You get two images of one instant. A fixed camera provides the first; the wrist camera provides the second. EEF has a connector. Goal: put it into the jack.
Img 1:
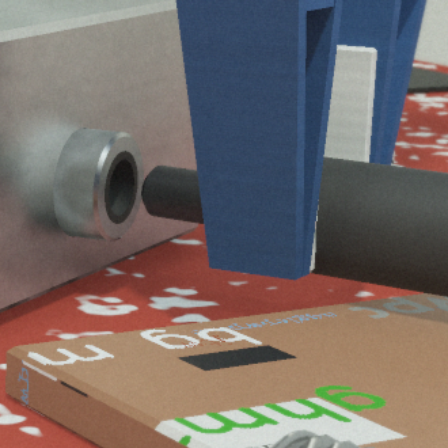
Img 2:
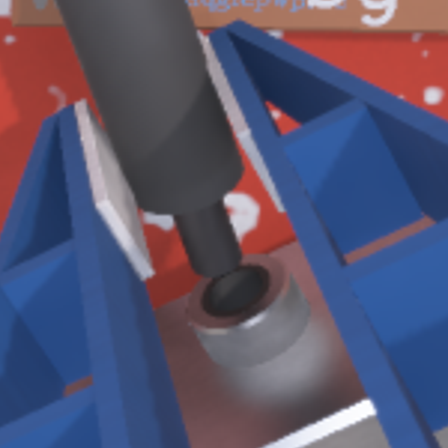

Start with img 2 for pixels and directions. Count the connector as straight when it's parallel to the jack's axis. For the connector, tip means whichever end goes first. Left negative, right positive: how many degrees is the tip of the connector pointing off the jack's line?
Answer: -9°
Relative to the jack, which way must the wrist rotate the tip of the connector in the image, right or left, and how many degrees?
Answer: Right, 9 degrees
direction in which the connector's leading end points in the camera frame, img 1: [-0.76, -0.17, 0.63]
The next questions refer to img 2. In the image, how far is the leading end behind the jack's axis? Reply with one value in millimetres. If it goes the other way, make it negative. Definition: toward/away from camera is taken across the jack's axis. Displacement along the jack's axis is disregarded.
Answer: -0.1
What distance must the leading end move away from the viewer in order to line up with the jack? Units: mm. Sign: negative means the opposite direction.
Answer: 0.1
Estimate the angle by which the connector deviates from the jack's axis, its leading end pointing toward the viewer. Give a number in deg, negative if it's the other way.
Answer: -1
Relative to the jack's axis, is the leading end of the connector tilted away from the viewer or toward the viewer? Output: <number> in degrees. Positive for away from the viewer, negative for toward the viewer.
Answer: 1
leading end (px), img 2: [219, 266]
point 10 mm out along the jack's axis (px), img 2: [192, 218]
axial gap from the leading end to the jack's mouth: 3.5 mm
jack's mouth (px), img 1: [121, 187]
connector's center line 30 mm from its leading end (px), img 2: [127, 19]
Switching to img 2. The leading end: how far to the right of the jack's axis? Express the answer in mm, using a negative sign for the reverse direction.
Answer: -0.2
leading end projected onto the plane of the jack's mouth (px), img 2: [234, 291]
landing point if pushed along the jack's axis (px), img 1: [122, 186]
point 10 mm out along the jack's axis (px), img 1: [206, 197]
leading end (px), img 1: [151, 189]
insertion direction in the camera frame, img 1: [-0.85, -0.14, 0.50]
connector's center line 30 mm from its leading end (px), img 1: [406, 228]
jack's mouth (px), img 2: [235, 290]
